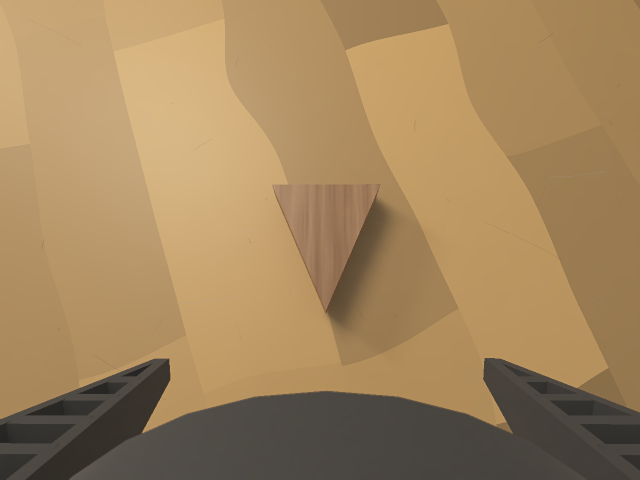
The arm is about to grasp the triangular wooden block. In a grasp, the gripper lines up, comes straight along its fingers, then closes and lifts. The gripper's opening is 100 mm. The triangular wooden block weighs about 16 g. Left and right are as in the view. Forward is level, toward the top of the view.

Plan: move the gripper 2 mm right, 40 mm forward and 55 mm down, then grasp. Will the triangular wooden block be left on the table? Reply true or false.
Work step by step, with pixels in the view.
Open fingertips: (221, 275) and (438, 275)
Their height above the table: 9 mm
Way in: clear.
The fingers overlap it by 12 mm from their tips.
Width at the pads: 16 mm
Once gripped, the pads press on it about 25° from head-on.
Weight: about 16 g
Center of mass: (325, 229)
The pads can hold that.
Answer: false
